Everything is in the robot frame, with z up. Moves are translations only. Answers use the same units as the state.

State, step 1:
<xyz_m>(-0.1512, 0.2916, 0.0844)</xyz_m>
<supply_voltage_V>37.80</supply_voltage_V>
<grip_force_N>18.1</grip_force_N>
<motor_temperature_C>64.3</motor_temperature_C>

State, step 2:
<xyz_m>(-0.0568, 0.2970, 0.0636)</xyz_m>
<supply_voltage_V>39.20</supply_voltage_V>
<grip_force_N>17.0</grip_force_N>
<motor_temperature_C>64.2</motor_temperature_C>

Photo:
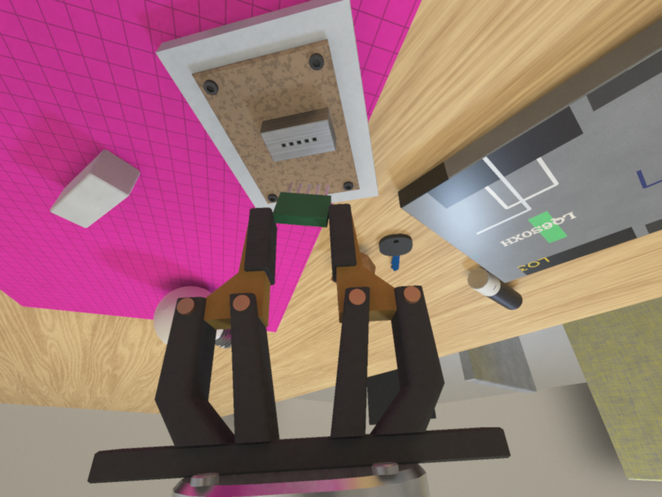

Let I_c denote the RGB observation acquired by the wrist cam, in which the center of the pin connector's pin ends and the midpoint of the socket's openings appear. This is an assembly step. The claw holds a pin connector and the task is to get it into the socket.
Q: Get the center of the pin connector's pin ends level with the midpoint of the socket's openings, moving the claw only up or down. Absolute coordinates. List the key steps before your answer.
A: Now at (-0.0568, 0.2970, 0.0636)
Move by (0.0000, 0.0000, -0.0271)
x: -0.0568 + 0.0000 = -0.0568
y: 0.2970 + 0.0000 = 0.2970
z: 0.0636 - 0.0271 = 0.0365
=> (-0.0568, 0.2970, 0.0365)
